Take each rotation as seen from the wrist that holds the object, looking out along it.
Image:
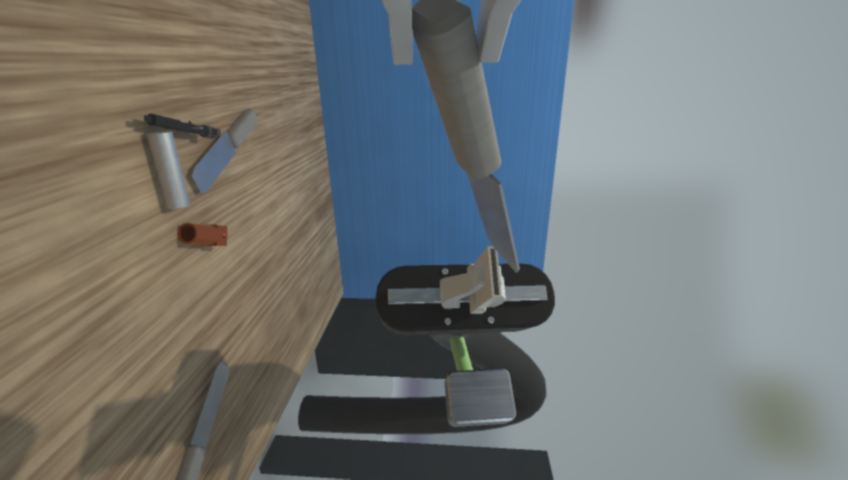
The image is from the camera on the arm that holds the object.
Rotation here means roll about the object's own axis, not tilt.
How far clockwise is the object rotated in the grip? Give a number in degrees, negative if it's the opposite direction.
-28

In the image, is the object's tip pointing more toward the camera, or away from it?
Away
